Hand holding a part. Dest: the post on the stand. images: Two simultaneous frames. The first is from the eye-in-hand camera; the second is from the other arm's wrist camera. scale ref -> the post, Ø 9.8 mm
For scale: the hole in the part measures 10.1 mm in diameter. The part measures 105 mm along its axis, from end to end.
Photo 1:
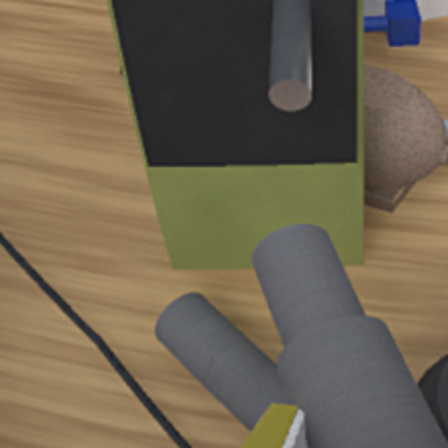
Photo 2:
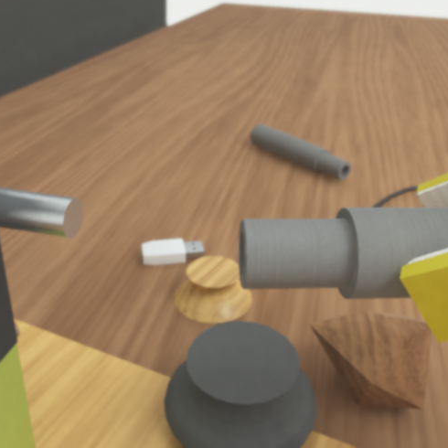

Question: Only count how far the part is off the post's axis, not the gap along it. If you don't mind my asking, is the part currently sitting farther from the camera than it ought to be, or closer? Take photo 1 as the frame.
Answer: farther
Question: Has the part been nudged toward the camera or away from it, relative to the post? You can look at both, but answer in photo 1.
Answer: Away from it
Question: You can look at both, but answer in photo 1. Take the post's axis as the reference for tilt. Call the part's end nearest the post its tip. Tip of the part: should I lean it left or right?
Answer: Right.
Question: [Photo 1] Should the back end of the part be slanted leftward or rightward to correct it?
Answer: It should be slanted leftward.
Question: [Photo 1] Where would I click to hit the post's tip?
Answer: x=290, y=95
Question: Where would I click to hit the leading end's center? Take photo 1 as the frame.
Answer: x=290, y=250
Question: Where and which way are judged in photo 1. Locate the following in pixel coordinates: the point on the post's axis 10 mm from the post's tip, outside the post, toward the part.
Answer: x=290, y=126
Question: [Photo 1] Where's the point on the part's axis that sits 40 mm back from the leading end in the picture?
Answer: x=367, y=424
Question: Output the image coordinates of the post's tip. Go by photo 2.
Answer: x=73, y=218
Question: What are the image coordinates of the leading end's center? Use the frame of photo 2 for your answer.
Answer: x=241, y=253
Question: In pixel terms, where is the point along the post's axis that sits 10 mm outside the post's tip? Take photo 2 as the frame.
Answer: x=112, y=224
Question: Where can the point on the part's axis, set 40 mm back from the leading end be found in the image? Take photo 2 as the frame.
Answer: x=409, y=252
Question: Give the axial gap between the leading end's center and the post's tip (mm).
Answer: 41.6 mm
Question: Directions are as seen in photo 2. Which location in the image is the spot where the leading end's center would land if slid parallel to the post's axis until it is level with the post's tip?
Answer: x=74, y=228
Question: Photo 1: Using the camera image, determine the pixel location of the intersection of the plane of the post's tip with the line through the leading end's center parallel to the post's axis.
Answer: x=290, y=103
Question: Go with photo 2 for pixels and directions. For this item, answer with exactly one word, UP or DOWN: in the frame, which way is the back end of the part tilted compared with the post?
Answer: UP
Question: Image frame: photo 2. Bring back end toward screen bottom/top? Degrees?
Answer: Toward screen bottom, 9°
